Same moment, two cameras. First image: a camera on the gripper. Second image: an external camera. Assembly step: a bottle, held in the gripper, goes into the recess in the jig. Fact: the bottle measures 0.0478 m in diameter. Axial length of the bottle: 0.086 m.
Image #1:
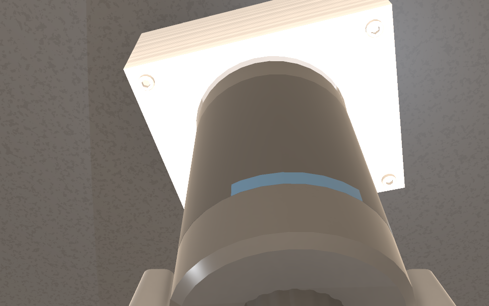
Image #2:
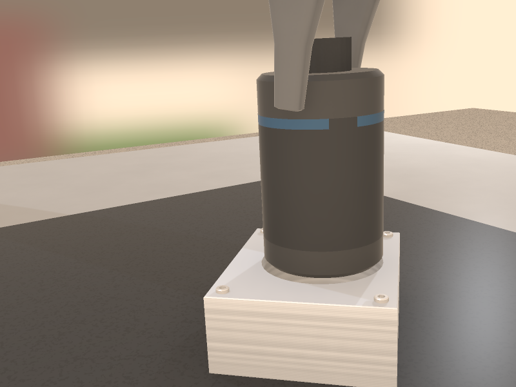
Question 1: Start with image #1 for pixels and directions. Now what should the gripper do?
Move the bottle 0.6 mm away from the camera. Then guide it straight in.
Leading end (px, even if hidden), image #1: [271, 127]
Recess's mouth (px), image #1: [271, 126]
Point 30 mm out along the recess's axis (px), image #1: [276, 184]
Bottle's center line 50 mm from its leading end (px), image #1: [282, 238]
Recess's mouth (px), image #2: [321, 260]
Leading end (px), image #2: [323, 257]
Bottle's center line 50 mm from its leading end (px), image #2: [320, 135]
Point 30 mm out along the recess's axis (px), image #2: [320, 188]
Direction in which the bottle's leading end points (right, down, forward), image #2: [0.05, 0.97, 0.25]
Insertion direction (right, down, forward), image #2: [0.05, 0.97, 0.24]
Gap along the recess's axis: 1.4 mm
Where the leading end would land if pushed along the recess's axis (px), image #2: [323, 260]
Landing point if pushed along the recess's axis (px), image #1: [271, 125]
